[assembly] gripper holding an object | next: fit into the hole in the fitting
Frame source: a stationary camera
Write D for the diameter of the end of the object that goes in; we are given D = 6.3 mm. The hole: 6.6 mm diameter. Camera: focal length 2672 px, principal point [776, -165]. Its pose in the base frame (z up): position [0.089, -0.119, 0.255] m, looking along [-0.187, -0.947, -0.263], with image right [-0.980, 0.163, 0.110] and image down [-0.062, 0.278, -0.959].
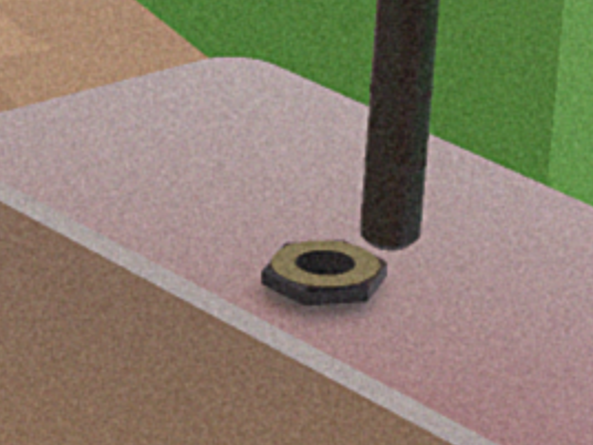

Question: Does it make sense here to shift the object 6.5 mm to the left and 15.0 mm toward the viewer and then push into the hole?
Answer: Not yet. That move goes the wrong way. Shift the object 6.5 mm to the left and 15.0 mm away from the viewer. Then guide it straight in.

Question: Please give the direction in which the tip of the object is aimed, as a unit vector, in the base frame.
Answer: [0.00, 0.00, -1.00]

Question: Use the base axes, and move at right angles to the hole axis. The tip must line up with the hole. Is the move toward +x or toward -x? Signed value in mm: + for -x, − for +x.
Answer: -5.8

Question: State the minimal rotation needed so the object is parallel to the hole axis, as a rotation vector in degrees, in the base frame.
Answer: [0, 0, 0]

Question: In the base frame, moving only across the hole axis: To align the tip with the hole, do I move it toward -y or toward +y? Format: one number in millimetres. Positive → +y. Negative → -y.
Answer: -15.2
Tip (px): [389, 241]
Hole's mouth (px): [325, 263]
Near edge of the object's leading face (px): [388, 250]
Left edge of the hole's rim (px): [294, 261]
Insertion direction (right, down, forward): [-0.11, 0.96, 0.26]
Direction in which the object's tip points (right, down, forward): [-0.11, 0.96, 0.26]
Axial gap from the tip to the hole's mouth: 9.7 mm
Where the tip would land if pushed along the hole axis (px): [382, 327]
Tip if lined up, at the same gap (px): [331, 180]
